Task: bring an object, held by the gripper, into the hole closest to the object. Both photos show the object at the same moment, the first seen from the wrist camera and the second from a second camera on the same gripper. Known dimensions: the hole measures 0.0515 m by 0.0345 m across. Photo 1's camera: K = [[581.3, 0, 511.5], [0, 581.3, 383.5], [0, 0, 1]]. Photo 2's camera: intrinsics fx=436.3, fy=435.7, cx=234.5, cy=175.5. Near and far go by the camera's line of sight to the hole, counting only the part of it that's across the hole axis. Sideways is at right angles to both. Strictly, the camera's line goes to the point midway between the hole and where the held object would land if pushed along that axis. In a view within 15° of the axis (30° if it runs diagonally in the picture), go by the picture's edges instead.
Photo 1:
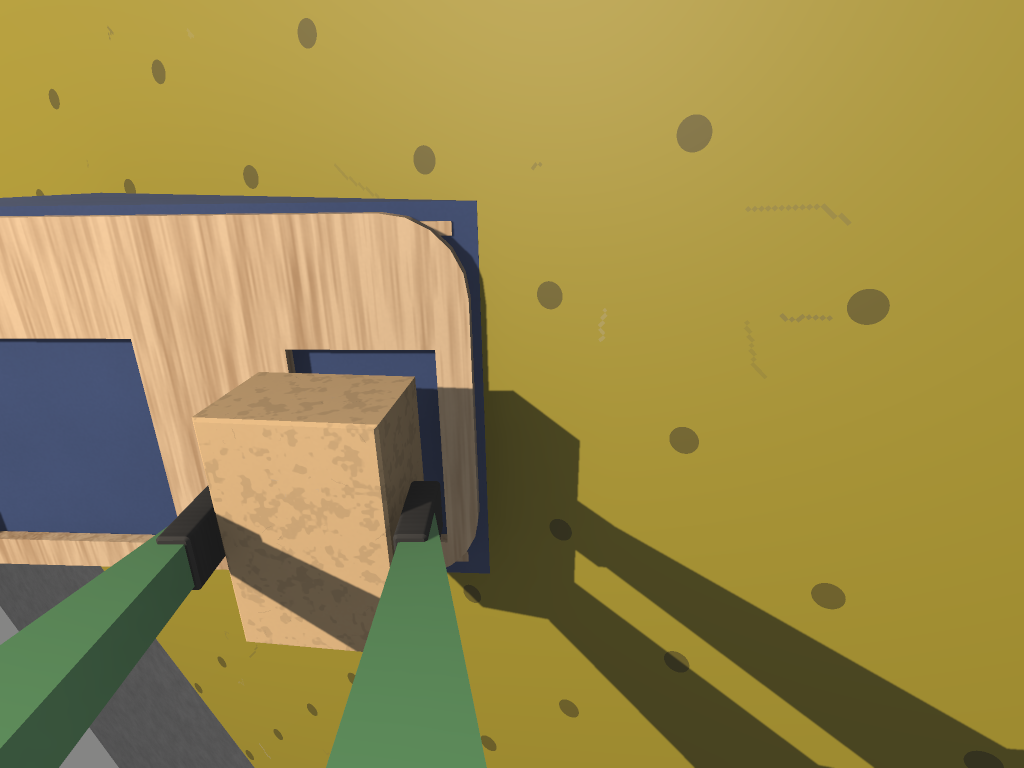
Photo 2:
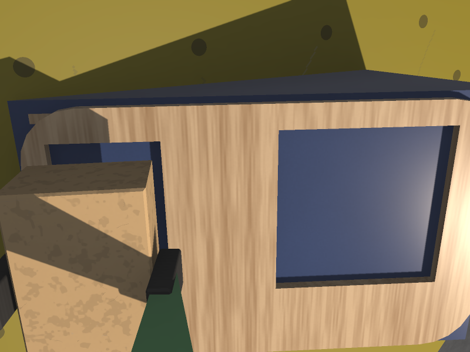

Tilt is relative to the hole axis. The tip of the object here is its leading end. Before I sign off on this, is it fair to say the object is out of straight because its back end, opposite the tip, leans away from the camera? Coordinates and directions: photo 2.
No

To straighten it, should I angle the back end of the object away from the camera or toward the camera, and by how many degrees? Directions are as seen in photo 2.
Away from the camera, 2.5 degrees

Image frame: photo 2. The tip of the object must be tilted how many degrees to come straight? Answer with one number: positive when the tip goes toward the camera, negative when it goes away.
+2.5°

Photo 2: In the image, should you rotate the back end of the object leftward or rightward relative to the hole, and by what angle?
Leftward, 2.8°

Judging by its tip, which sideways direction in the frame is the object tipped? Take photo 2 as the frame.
Left

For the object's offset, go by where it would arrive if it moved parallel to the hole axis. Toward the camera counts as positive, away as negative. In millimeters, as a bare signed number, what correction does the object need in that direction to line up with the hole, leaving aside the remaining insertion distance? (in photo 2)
0.6

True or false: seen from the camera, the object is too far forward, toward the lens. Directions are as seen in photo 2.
False
